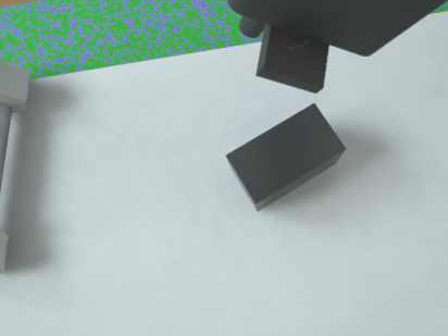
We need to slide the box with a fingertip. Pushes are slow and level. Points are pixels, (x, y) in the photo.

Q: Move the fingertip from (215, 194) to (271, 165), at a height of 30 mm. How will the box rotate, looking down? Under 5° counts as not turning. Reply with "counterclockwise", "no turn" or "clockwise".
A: no turn
